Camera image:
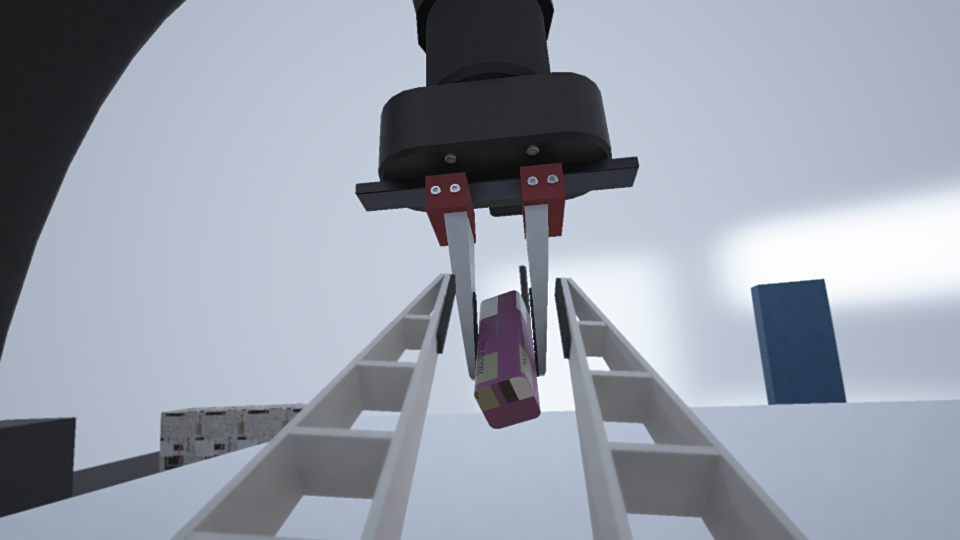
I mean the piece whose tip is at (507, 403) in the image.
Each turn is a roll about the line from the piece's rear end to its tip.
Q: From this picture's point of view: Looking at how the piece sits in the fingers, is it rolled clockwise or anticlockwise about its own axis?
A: Anticlockwise
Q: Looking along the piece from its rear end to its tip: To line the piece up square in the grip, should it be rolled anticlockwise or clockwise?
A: Anticlockwise
